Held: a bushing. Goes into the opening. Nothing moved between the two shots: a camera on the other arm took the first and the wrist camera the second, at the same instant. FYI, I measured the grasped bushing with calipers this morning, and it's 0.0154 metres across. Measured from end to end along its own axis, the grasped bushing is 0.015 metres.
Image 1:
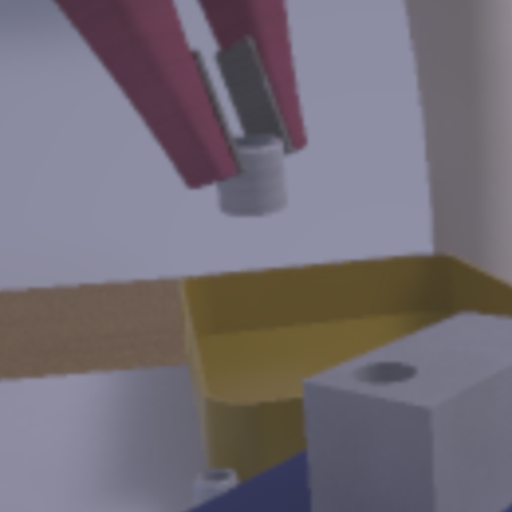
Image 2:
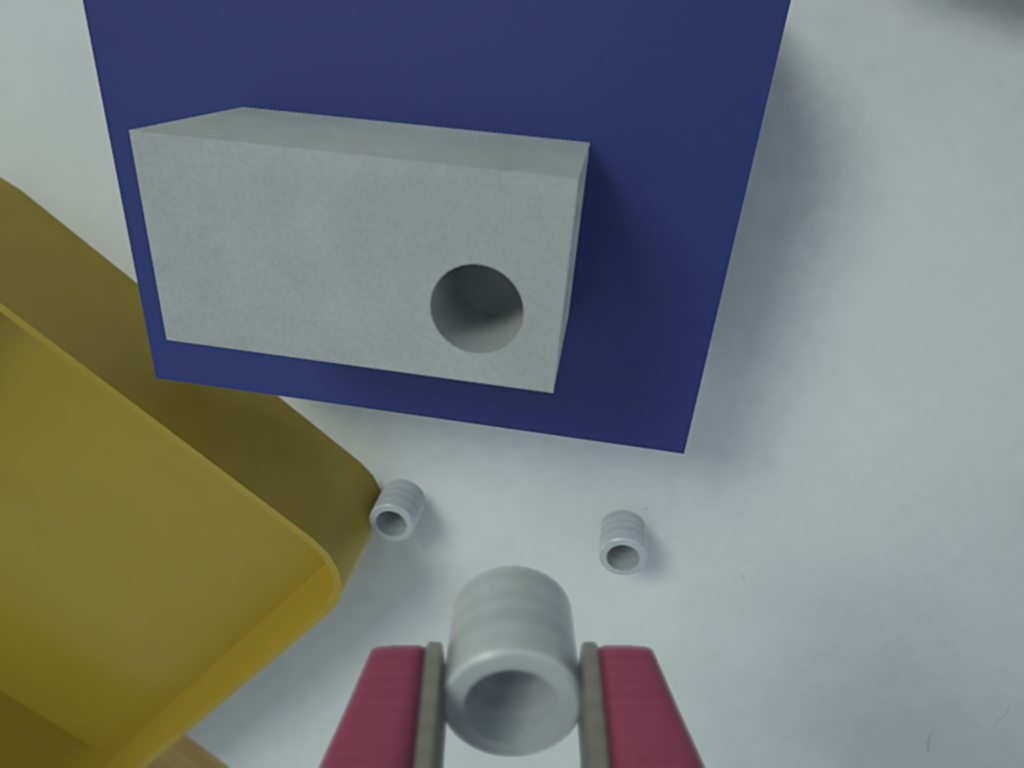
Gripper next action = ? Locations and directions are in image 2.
Swing the bushing's tail end 6° left and 9° away from the camera, pivoting on its leading end. Move the bushing 18.3 mm left and 21.6 mm towards the camera. Then slide it straight in.
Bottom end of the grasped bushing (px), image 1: (253,206)
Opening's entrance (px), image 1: (384,372)
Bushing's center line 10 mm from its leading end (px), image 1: (249,163)
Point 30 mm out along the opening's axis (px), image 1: (378,246)
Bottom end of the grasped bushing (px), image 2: (511,615)
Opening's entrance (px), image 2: (476,310)
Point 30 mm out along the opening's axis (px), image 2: (430,396)
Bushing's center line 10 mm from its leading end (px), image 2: (511,675)
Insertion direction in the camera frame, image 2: [0.15, -0.46, 0.88]
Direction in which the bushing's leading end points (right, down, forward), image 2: [0.00, -0.36, 0.93]
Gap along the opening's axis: 40.1 mm
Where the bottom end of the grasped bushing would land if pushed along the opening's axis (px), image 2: (544,447)
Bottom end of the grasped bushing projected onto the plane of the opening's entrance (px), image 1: (267,372)
